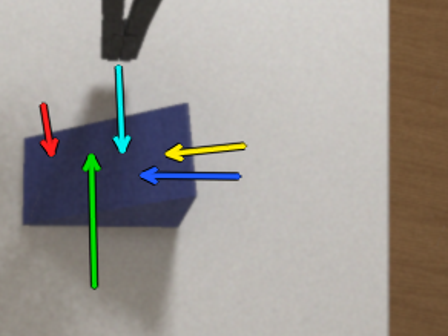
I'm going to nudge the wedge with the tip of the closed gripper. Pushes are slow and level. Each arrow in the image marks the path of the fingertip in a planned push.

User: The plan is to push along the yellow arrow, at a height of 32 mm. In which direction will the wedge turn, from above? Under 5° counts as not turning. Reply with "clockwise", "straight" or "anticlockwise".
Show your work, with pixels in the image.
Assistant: The push goes from (243, 146) to (168, 153).
In the image, it goes mostly left.
The center of mass is at (124, 171). Projected to the push's height, it's at (129, 157).
The push's line passes through the center of mass.
Pushing left, through the center of mass, slides it with almost no turn.
Answer: straight
